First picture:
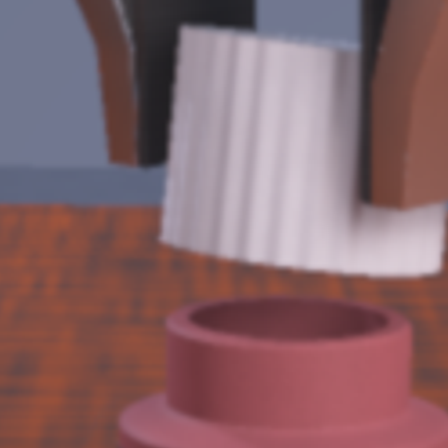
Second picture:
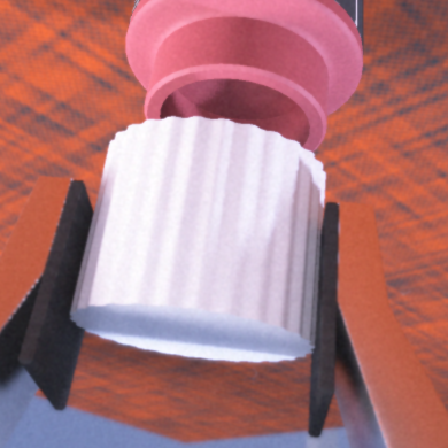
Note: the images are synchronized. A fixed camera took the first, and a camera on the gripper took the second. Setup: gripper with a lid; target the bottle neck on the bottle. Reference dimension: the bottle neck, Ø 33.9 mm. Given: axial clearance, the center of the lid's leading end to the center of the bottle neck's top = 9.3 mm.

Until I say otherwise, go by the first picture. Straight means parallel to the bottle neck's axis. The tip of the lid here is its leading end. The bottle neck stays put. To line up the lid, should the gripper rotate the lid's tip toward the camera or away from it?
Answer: Rotate the tip 5° away from the camera.
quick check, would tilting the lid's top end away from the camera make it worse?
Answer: yes
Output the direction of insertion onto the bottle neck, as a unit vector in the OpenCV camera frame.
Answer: [-0.04, 0.96, 0.26]
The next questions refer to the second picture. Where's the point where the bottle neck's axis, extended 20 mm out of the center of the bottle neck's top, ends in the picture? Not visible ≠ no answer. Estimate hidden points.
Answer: (220, 223)
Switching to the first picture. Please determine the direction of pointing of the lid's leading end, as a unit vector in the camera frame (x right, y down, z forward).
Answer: [-0.12, 0.98, 0.17]
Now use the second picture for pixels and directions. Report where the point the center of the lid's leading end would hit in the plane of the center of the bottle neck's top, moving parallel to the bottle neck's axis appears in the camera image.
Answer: (223, 124)
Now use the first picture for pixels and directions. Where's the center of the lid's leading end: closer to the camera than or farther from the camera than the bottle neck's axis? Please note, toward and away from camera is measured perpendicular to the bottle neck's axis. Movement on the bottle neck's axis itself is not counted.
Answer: closer
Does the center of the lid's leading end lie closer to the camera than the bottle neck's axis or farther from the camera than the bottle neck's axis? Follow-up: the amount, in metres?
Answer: closer, 0.0013 m
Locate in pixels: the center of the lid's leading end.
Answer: (301, 254)
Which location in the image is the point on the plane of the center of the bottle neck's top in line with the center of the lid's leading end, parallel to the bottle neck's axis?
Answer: (300, 321)
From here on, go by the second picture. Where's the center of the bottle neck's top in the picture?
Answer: (234, 125)
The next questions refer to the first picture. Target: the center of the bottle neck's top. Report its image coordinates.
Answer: (289, 318)
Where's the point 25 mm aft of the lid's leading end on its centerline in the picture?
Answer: (320, 70)
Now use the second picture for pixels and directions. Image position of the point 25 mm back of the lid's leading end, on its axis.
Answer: (195, 312)
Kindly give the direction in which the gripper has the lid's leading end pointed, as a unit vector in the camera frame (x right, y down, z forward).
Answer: [0.11, -0.85, 0.52]
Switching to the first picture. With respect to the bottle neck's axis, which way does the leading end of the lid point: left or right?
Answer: left
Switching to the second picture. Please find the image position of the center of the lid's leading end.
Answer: (217, 168)
